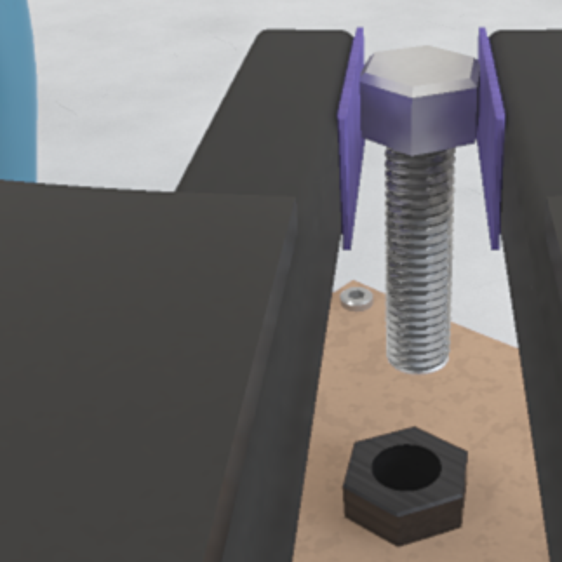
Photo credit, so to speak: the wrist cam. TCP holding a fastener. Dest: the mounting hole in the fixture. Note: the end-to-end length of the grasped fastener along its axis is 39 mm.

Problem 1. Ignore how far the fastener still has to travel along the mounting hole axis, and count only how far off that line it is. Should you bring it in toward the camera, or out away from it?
In toward the camera

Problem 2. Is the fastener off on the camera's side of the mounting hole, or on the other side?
the other side

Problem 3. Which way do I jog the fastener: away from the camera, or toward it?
toward

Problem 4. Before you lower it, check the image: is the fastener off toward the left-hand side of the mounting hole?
No
